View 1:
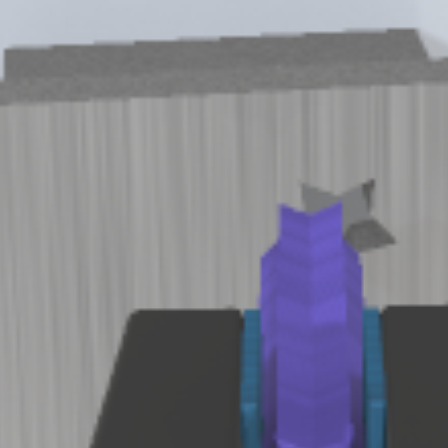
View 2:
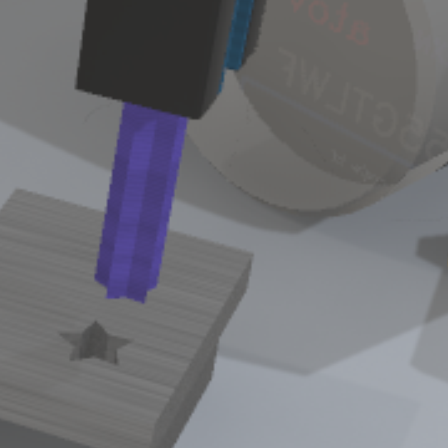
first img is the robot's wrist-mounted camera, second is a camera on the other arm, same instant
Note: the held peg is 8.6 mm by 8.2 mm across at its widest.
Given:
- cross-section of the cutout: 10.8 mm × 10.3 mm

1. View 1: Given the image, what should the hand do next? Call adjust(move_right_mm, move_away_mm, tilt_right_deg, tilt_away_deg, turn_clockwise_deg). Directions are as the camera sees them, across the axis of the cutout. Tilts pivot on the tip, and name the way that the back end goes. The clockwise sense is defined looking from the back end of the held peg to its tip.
adjust(2.6, 3.0, 6, 1, 0)
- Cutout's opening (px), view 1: (338,228)
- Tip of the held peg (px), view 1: (310,240)
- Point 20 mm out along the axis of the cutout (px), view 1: (366,320)
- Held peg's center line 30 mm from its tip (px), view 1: (313,396)
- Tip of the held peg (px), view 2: (125,289)
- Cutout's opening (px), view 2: (95,343)
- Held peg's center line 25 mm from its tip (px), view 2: (154,122)
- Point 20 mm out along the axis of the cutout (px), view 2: (112,222)
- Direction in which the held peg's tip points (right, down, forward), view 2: [-0.07, 0.81, 0.58]
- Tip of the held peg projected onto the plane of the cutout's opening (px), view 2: (118,335)
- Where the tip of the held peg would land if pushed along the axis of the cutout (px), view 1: (300,206)

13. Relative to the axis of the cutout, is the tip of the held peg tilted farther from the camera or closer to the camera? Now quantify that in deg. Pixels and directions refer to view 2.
Closer, 6°

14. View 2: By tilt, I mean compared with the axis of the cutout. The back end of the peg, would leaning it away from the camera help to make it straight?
No

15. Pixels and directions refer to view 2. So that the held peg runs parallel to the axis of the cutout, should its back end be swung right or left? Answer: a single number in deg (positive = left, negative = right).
1

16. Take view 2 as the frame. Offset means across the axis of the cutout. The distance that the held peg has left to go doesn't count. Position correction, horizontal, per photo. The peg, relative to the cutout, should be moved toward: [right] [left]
Left

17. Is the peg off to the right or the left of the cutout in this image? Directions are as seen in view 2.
The right
